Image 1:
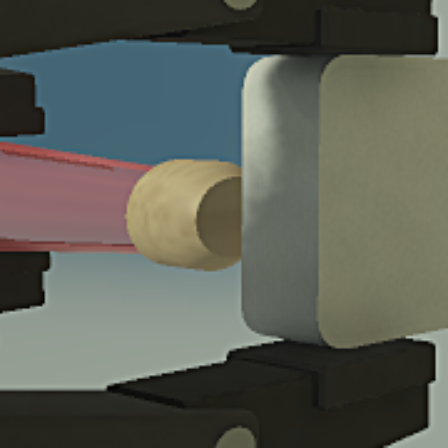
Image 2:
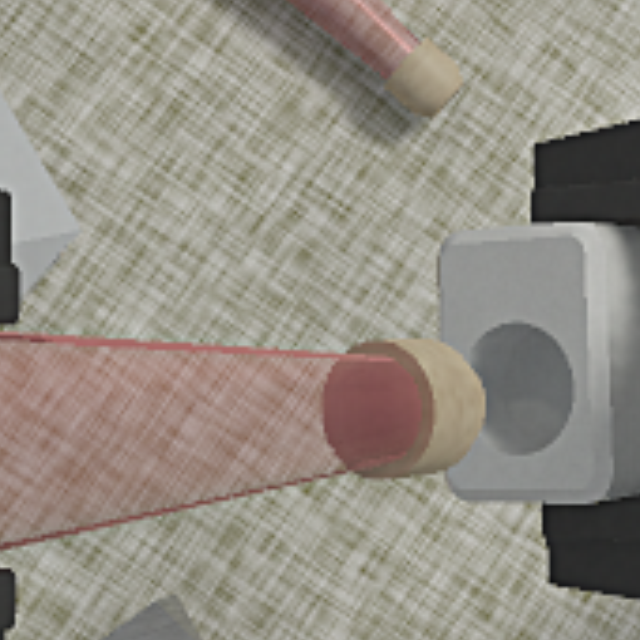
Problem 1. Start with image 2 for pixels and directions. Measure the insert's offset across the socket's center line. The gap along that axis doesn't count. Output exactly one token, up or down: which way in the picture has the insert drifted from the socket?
down
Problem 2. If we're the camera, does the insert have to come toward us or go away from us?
away from us
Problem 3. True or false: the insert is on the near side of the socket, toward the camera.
True
